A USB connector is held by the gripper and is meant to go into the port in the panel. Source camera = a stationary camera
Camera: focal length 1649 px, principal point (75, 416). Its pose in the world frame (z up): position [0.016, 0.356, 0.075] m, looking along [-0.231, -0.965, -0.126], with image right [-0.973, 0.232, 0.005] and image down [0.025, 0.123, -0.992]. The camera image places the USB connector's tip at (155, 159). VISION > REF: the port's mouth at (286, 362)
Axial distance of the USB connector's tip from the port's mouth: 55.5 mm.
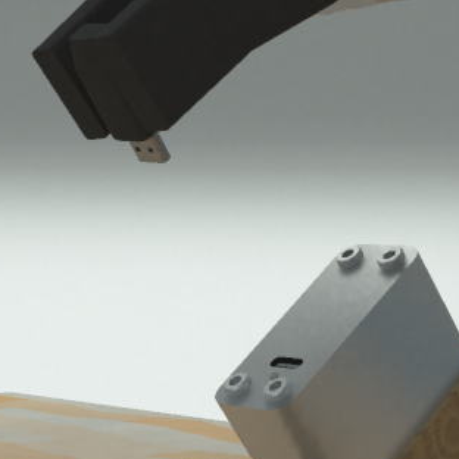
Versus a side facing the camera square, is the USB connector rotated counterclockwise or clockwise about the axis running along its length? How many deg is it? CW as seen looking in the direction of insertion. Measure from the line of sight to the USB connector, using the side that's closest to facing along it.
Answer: 35° counterclockwise

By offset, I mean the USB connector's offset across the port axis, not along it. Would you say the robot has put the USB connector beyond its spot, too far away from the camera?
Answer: No

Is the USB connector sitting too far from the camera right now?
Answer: No

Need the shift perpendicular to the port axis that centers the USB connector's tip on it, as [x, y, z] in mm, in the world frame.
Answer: [-1.8, -0.4, 1.5]

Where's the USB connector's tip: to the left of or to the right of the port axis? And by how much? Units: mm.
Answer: 2 mm left

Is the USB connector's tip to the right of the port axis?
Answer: no

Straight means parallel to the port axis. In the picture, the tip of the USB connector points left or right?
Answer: left

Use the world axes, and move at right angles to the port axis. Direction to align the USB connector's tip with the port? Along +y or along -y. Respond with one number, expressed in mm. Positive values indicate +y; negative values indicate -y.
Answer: 0

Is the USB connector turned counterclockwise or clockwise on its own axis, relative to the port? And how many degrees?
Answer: 0°

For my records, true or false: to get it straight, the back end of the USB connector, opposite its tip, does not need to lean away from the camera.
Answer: False

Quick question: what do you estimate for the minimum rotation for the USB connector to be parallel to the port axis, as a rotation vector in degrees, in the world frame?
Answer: [3, 1, -3]
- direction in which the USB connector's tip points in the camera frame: [0.45, 0.72, 0.53]
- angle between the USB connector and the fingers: 90°
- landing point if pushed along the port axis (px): (279, 369)
